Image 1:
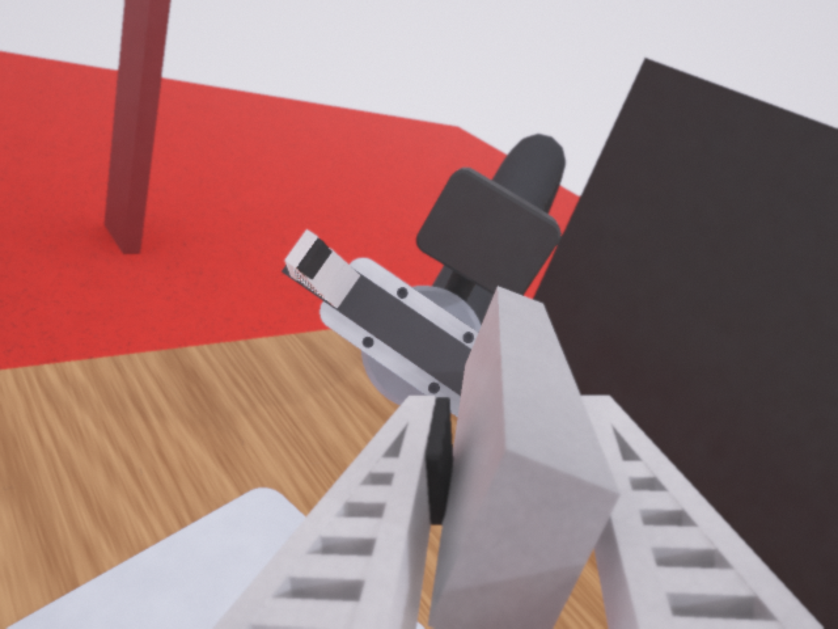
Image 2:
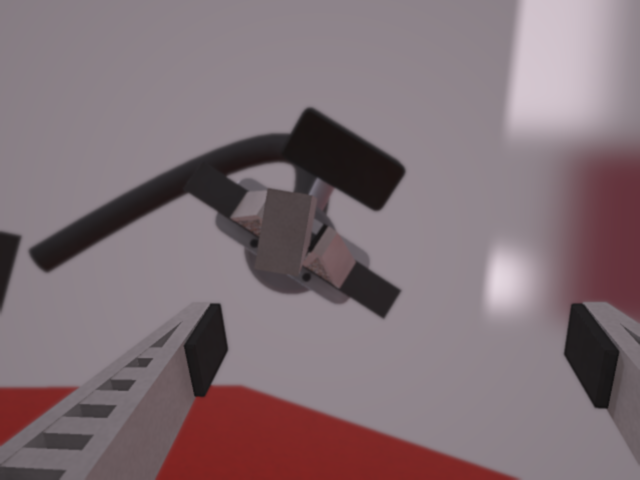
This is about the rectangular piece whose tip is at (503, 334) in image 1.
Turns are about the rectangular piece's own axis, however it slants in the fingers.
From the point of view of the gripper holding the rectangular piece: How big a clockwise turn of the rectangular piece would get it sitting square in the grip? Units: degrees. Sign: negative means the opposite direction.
-23

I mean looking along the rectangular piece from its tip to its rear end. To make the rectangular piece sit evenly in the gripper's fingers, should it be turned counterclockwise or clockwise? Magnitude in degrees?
clockwise, 23°

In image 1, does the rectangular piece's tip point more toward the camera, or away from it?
away

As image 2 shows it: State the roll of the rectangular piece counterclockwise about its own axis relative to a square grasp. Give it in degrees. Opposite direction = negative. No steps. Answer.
23

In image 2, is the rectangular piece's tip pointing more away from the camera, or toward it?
toward

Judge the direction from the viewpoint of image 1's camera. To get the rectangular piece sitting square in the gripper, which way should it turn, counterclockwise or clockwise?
counterclockwise
